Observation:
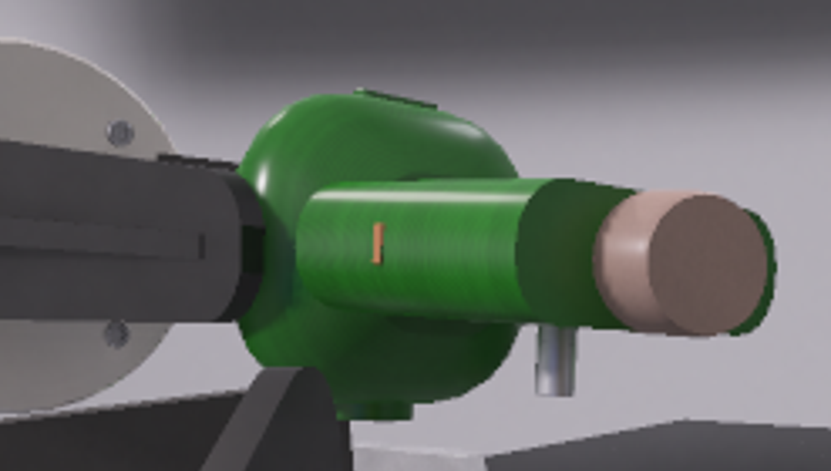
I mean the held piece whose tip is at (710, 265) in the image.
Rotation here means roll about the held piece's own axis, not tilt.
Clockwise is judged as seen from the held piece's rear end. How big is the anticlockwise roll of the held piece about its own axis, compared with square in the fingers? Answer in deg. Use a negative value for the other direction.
1.9
